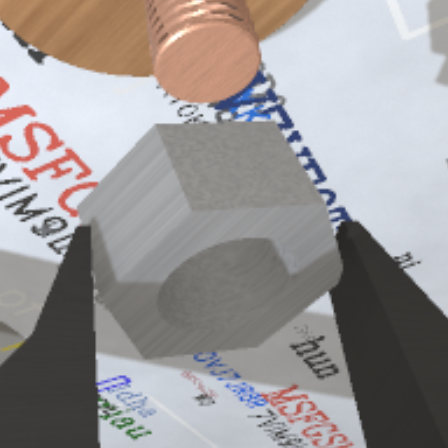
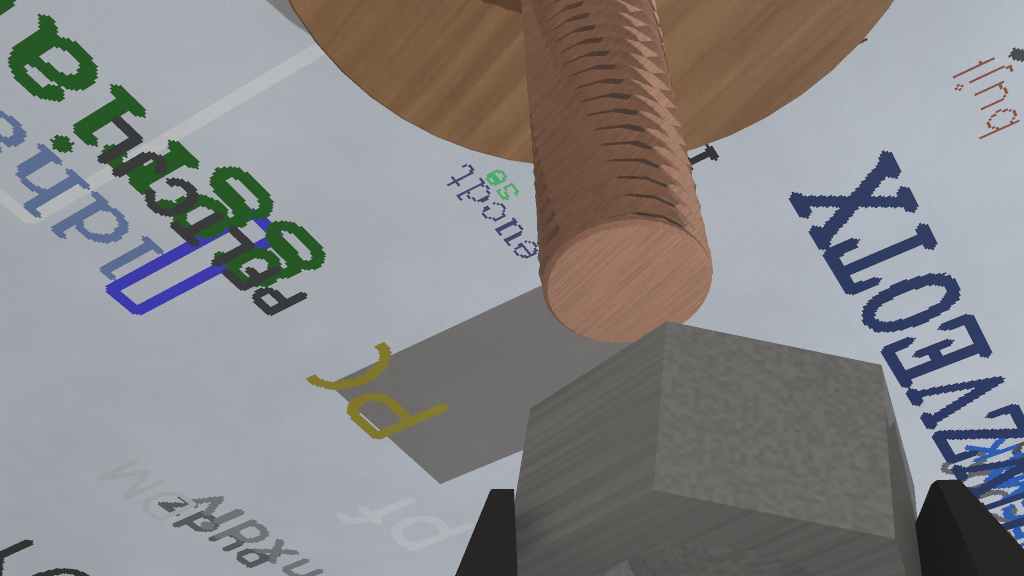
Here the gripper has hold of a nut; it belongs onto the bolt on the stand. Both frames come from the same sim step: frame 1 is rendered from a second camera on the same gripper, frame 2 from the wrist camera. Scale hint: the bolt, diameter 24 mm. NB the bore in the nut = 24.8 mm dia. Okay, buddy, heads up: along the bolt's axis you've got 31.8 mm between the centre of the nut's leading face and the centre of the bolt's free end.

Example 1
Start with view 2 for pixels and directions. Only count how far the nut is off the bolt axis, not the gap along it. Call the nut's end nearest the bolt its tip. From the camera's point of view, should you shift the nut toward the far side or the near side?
The far side
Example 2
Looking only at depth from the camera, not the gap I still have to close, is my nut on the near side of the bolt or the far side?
It's on the near side.
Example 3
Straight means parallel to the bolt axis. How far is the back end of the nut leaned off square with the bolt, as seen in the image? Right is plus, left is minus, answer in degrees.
-11°
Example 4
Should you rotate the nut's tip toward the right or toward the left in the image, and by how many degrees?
Toward the left, 11°
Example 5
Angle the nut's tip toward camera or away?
away
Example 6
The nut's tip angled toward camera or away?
toward
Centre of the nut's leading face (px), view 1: [191, 199]
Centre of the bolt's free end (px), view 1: [207, 66]
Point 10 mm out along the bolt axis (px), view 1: [215, 98]
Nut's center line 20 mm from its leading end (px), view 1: [227, 285]
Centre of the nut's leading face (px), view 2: [722, 445]
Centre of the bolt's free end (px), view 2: [627, 287]
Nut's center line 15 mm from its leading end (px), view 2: [718, 562]
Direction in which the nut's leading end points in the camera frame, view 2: [0.14, -0.73, 0.66]
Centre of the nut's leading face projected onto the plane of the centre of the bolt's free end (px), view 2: [685, 256]
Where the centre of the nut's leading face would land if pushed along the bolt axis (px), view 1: [172, 86]
